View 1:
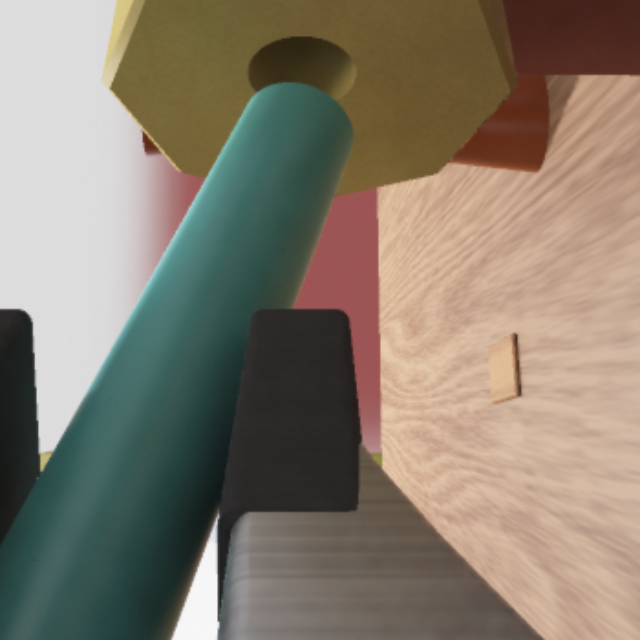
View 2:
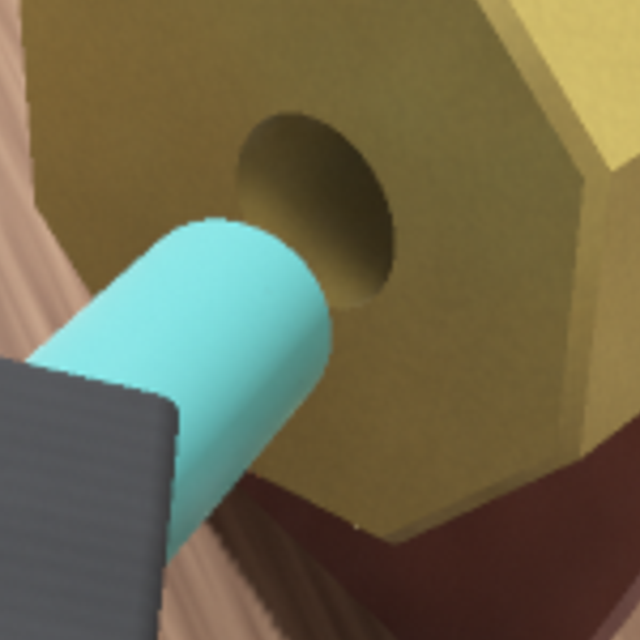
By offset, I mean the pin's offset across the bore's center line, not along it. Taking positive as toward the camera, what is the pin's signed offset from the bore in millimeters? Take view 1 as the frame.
+3.5 mm
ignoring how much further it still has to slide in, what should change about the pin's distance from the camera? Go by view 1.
make it farther
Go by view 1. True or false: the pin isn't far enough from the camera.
True
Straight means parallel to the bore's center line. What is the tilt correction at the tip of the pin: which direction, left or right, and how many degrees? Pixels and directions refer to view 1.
Left, 15°
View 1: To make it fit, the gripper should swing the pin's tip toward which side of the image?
Left
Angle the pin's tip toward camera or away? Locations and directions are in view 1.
toward
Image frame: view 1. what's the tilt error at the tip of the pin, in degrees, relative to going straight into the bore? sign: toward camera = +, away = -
-16°
